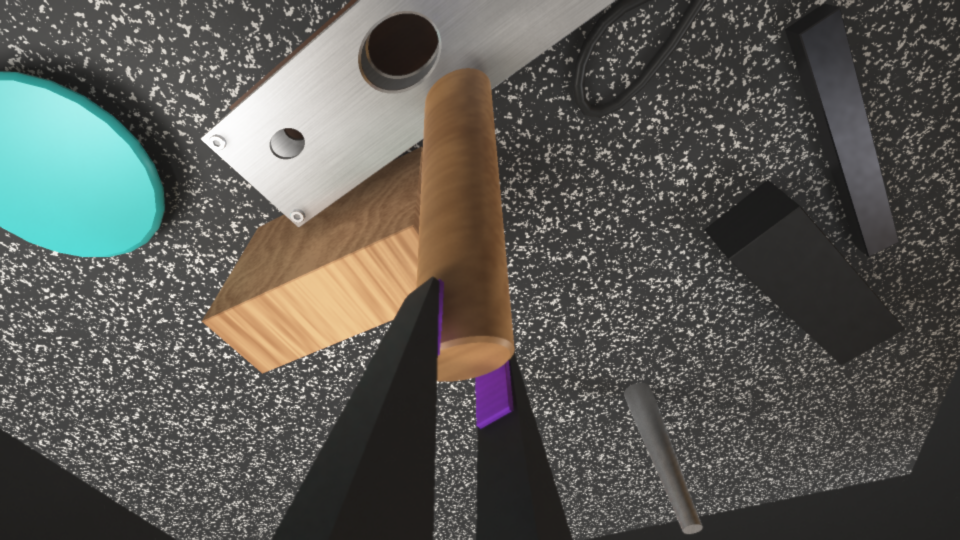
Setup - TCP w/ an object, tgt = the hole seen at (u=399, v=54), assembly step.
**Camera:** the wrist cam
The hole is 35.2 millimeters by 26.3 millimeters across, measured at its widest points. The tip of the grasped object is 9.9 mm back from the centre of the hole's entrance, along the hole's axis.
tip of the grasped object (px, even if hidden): [457, 95]
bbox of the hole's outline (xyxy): [360, 13, 438, 91]
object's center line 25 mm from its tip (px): [458, 135]
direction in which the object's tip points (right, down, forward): [-0.04, -0.81, 0.58]
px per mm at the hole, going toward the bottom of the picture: 2.6
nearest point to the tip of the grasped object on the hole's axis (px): [397, 60]
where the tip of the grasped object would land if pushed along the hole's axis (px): [457, 88]
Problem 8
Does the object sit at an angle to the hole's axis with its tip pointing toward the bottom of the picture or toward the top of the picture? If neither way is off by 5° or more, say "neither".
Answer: up
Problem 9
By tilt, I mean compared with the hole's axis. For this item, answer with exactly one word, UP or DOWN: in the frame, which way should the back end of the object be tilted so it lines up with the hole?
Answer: UP
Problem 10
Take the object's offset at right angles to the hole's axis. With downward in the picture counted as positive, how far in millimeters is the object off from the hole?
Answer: +14.2 mm
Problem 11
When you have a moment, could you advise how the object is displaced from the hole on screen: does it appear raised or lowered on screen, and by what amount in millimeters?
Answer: Lowered, 14.2 mm
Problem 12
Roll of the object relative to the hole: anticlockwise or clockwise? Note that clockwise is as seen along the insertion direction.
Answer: anticlockwise
